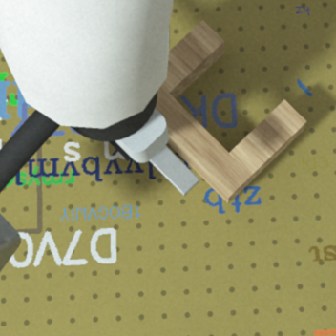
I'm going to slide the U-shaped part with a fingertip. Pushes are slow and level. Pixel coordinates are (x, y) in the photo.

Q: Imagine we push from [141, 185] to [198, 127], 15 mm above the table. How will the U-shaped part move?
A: It slides along with almost no turn.
